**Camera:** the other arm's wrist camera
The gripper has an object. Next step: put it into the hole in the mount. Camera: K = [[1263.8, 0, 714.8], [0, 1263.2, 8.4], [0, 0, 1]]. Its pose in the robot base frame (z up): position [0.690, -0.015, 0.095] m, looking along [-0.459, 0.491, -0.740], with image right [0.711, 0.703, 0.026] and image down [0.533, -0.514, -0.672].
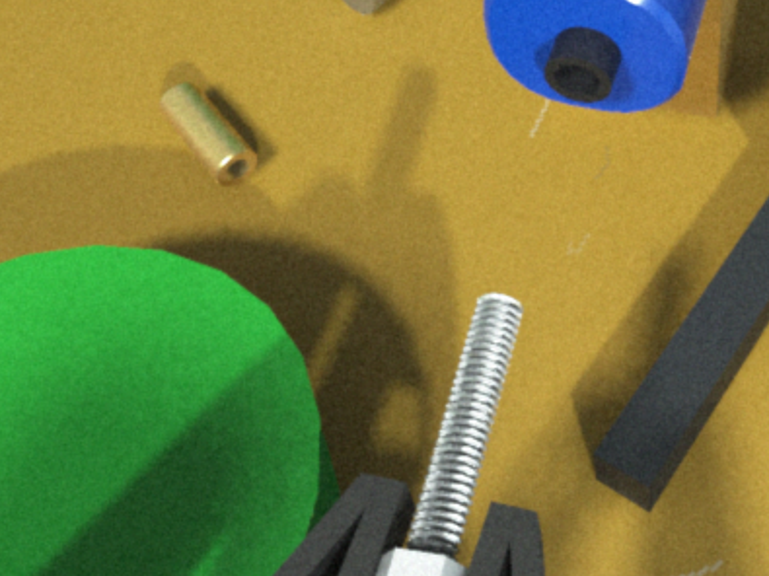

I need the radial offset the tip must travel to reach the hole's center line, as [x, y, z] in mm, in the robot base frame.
[-1.1, -0.8, -3.6]
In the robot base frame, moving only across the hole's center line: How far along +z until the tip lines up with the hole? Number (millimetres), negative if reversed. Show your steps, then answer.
Move right ≈ -0.4 mm, along [0.81, 0.53, -0.26]
Move to the far side ≈ 3.8 mm, along [-0.22, -0.14, -0.97]
z: -0.4 × -0.26 + 3.8 × -0.97 = -3.6 mm
So: -3.6
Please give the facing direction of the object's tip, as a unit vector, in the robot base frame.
[-0.59, 0.81, 0.04]
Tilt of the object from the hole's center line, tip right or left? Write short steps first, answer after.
Tip at (501, 303)
20 mm back along its center line: (446, 498)
If it were straight, that would be at (434, 492)
The difference has a component of 13.6 px right
At about 10.78 px/mm, that's 13.6 / 10.78 = 1.3 mm
Its rear end leans asin(1.3 / 20) = 4° that way, so its tip points left
So: Left
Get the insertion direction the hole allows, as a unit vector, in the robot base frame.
[-0.55, 0.84, 0.00]
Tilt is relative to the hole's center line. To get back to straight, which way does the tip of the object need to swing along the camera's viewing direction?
Away from the camera
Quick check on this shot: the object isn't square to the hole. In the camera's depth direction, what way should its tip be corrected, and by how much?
Away from the camera, 2°
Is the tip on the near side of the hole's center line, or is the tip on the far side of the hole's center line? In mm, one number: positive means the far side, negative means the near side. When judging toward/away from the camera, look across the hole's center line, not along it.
-3.8
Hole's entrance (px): (577, 80)
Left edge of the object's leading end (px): (478, 297)
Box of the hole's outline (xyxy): [554, 64, 600, 95]
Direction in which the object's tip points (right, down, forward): [0.15, -0.76, 0.64]
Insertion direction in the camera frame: [0.20, -0.72, 0.66]
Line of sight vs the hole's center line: 53°
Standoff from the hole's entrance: 33.1 mm
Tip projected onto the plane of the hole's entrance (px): (586, 63)
